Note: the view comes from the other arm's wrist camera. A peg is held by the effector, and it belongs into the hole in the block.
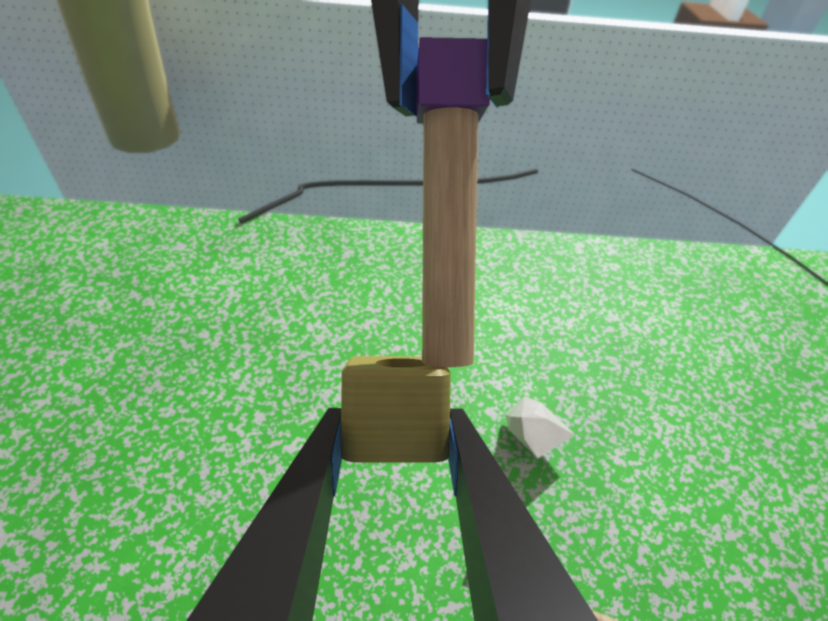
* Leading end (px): (447, 361)
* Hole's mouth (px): (401, 362)
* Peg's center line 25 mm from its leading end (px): (448, 293)
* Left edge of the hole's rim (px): (375, 362)
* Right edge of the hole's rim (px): (428, 363)
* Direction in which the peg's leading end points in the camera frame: [0.00, 0.99, 0.10]
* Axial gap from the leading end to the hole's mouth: 0 mm
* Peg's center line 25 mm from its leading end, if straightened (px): (449, 293)
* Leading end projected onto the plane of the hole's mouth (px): (447, 362)
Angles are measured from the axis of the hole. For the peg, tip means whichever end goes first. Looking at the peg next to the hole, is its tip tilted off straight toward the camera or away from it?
Its tip is tilted off away from the camera.
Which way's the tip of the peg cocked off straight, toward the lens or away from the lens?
Away
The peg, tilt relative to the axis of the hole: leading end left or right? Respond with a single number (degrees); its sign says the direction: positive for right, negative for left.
0
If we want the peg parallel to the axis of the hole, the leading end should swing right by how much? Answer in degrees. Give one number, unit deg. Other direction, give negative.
0
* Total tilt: 2°
